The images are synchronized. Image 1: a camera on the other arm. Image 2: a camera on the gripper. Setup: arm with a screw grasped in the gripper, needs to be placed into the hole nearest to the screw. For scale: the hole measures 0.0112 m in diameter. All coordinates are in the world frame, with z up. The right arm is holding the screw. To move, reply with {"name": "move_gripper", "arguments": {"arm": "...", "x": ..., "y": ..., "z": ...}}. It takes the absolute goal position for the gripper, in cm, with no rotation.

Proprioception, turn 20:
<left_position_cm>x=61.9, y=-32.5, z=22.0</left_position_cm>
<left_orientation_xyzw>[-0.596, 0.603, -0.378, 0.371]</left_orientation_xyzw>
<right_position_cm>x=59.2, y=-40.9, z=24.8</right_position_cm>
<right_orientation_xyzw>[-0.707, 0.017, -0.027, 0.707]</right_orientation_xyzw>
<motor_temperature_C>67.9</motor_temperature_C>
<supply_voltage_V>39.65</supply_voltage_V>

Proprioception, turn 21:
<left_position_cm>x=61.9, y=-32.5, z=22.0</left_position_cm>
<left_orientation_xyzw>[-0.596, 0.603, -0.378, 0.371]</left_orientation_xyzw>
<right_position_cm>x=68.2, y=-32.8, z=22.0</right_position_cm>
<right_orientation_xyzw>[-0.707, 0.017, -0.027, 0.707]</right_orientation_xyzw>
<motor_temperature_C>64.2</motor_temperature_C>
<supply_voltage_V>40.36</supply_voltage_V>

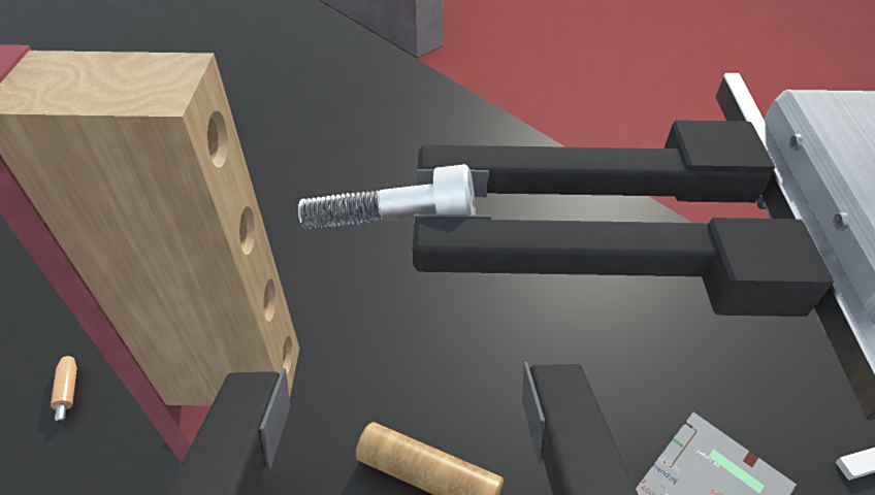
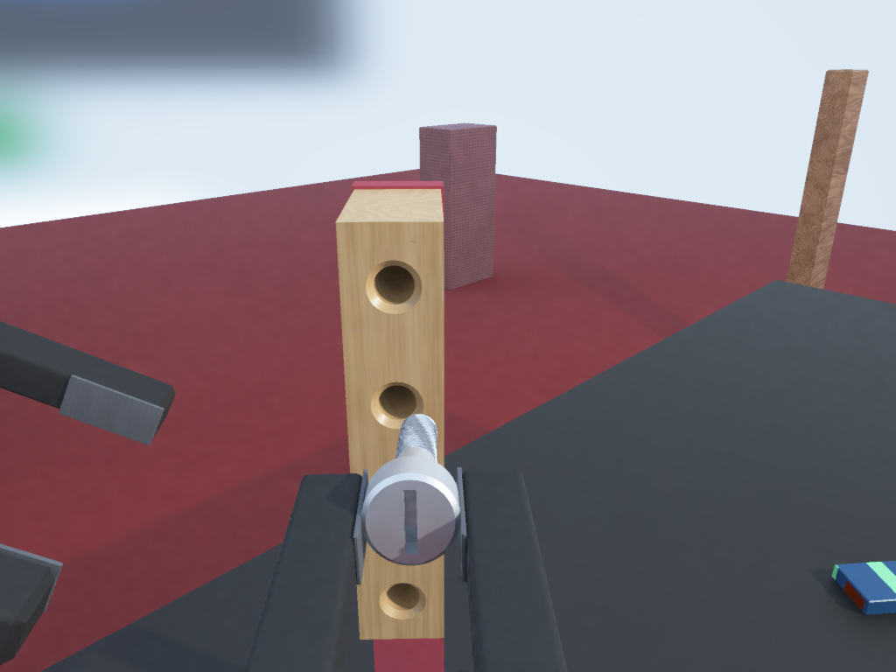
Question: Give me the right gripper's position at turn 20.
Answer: x=59.2, y=-40.9, z=24.8
